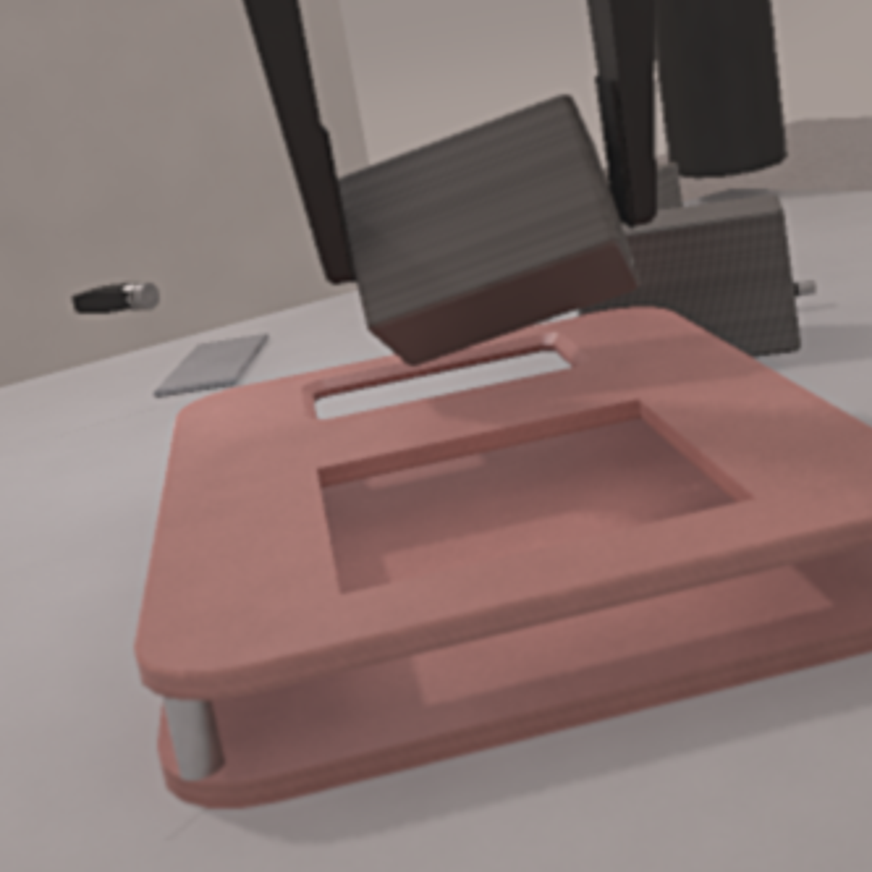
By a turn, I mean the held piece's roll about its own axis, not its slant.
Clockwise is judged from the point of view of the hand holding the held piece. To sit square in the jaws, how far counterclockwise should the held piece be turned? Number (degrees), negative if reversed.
18.9
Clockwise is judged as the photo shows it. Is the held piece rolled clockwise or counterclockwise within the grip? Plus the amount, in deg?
Counterclockwise, 18.9 deg
